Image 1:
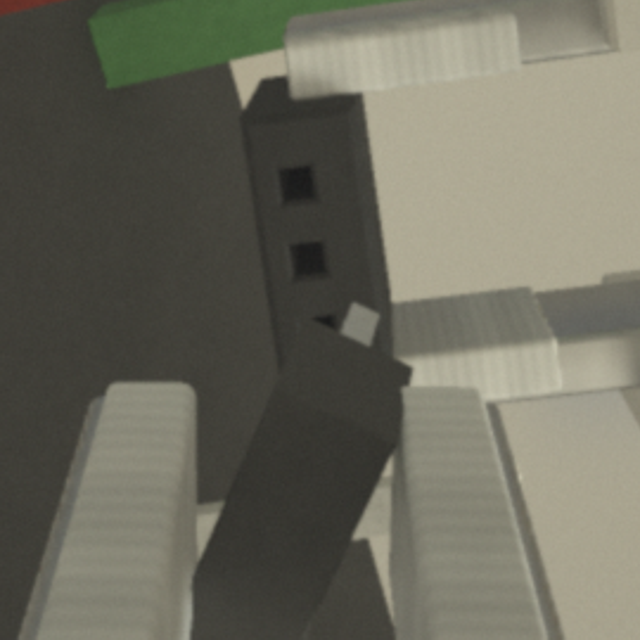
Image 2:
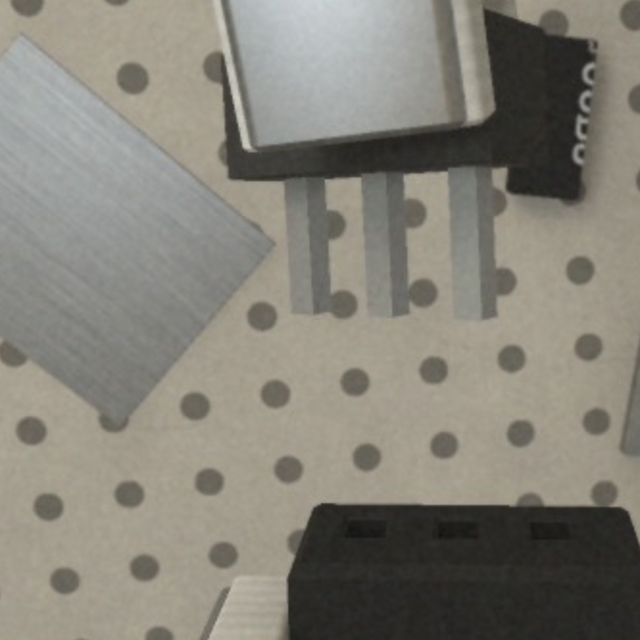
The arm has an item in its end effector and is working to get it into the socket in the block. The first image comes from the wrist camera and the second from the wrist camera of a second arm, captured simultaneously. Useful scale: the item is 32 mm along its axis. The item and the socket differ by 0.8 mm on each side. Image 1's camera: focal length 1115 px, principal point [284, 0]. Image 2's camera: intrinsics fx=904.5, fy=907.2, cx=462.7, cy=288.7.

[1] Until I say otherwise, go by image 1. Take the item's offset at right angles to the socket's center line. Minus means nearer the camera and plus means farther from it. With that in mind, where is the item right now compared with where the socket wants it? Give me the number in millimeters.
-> +7.2 mm
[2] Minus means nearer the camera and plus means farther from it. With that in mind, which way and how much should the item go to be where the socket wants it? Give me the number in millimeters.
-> -7.2 mm
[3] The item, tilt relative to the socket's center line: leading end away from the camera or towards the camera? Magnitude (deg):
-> towards, 4.9 degrees
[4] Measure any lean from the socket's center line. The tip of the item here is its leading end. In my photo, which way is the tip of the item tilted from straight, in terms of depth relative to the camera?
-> Toward the camera
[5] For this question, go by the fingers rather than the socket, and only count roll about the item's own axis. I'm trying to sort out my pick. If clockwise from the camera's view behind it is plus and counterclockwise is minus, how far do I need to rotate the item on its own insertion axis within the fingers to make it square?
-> -21.0°
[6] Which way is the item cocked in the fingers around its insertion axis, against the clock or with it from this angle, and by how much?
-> With the clock, 21.0°
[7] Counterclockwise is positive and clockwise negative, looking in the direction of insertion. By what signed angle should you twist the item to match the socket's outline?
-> +30.3°
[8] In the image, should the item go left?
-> Yes
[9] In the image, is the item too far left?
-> No
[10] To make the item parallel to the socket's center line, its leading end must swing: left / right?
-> left
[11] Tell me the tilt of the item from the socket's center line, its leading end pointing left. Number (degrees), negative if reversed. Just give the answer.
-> -7.3
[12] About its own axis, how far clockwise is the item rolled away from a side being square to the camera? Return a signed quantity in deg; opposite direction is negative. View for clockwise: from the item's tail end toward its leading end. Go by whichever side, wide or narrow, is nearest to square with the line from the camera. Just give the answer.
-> 4.3
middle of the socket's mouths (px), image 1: [307, 260]
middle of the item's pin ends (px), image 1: [326, 397]
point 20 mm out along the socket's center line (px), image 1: [298, 310]
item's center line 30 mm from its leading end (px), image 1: [273, 548]
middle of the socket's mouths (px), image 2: [458, 526]
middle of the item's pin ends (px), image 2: [389, 315]
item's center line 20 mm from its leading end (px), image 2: [381, 145]
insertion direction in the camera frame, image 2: [-0.01, 0.97, 0.23]
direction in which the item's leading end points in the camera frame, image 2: [0.04, 1.00, 0.09]
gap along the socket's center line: 29.1 mm
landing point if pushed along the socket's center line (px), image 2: [392, 537]
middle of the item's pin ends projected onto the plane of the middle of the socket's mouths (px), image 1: [334, 309]
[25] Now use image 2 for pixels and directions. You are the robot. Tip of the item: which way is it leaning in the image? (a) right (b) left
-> a
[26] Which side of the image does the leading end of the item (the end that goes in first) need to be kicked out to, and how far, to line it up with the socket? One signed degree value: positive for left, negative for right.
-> 2.3°
